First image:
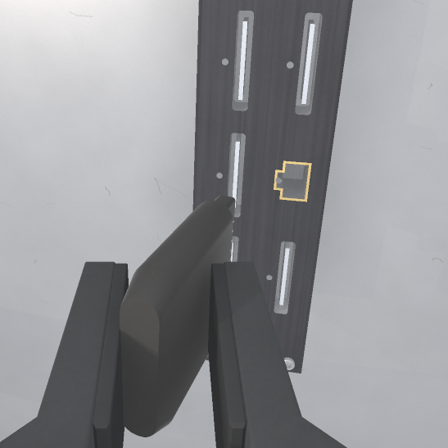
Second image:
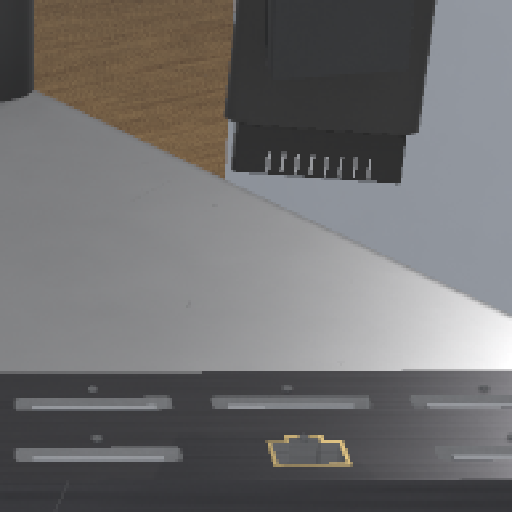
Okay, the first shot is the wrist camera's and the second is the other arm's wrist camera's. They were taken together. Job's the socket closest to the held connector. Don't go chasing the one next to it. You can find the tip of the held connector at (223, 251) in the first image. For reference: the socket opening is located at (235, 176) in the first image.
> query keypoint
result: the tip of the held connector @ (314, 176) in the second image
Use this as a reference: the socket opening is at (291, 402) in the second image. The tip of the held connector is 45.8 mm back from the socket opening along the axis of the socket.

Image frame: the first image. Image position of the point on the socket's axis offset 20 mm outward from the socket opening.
(230, 205)

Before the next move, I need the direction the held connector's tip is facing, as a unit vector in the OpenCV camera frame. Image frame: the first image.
[0.40, -0.28, 0.87]

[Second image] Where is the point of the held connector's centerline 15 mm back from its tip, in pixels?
(324, 92)

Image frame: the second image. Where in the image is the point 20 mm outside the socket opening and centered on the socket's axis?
(298, 307)

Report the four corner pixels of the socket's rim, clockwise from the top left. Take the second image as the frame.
(210, 396), (368, 395), (374, 408), (213, 408)

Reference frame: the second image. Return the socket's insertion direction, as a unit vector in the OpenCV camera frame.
[0.03, 0.91, 0.42]

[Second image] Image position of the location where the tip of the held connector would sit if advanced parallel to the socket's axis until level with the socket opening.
(296, 402)

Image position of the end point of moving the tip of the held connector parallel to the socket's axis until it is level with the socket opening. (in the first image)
(235, 173)

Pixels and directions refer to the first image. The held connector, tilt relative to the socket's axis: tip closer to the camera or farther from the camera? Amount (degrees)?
Farther, 3.9°

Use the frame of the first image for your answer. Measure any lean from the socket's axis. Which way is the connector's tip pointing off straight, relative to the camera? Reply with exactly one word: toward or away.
away

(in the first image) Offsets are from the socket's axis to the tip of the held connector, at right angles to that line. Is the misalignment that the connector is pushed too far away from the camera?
No

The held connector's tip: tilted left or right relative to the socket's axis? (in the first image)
Right

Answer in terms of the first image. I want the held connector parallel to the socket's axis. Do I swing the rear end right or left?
Right
